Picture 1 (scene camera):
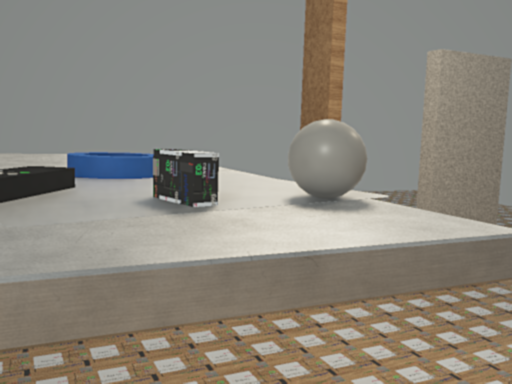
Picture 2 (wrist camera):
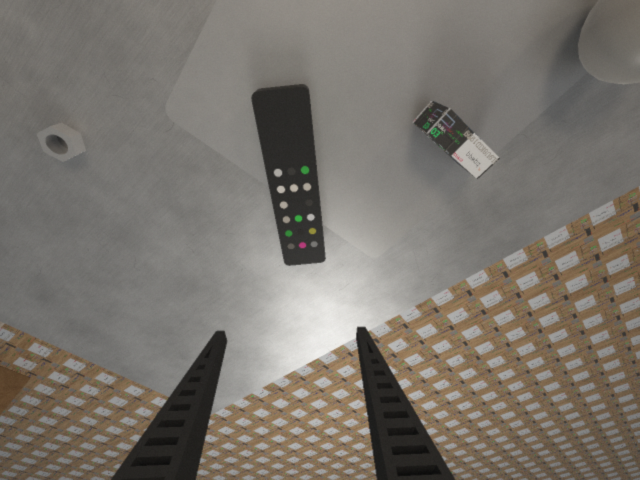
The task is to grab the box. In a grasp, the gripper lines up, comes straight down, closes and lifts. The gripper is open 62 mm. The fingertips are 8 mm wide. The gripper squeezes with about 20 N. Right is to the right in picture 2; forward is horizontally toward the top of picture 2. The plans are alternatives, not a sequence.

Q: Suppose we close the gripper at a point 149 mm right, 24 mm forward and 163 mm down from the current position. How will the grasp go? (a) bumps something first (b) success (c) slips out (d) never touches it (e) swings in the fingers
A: c

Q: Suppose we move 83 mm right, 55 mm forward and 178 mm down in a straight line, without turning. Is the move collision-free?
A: No

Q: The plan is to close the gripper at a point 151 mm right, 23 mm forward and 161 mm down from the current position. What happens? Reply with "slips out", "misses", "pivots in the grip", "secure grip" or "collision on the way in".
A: slips out

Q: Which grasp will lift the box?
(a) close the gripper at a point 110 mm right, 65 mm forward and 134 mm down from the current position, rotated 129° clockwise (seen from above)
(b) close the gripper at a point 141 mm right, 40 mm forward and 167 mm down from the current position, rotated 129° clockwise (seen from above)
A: (b)

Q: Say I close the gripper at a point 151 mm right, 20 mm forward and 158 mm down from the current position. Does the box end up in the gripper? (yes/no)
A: no

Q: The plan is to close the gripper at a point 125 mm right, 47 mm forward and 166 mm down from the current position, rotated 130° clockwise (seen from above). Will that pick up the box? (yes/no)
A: yes

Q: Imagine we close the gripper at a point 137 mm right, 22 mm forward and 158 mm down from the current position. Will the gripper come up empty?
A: Yes.

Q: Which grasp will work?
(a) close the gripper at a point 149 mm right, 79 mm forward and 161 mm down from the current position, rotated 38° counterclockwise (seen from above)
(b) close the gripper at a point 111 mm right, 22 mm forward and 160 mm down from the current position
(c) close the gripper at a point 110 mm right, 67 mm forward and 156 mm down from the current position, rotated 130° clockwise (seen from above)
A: (c)

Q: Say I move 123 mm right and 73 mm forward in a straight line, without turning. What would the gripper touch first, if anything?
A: Nothing

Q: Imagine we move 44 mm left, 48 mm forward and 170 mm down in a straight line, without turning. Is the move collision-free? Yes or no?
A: No

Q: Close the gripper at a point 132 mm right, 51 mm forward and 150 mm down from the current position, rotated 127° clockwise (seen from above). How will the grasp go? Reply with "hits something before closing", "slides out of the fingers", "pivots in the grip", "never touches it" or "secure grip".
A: secure grip

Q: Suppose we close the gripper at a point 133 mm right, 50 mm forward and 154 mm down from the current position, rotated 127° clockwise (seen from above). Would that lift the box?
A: Yes.

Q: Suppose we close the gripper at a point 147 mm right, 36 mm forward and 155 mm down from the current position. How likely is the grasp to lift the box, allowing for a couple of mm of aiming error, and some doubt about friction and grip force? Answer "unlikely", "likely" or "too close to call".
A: too close to call

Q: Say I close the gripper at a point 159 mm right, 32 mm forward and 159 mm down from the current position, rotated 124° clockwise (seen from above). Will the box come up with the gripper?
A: Yes.
